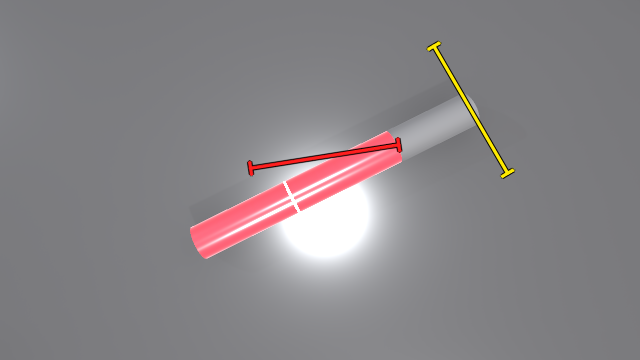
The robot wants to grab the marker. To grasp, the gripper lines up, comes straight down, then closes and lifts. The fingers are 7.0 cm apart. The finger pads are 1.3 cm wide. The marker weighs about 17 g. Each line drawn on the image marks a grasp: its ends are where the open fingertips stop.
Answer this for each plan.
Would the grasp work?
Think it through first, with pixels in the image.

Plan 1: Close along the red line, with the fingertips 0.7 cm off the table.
Open fingertips: (250, 168) and (398, 144)
Way in: a finger hits the marker at (421, 131).
Answer: No
